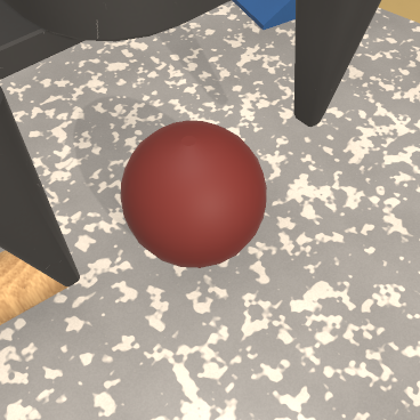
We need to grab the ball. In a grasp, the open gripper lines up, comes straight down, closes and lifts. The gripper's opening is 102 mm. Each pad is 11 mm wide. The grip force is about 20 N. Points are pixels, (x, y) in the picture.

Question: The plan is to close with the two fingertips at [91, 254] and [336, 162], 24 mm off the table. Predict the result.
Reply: It's held firmly, and lifts cleanly.
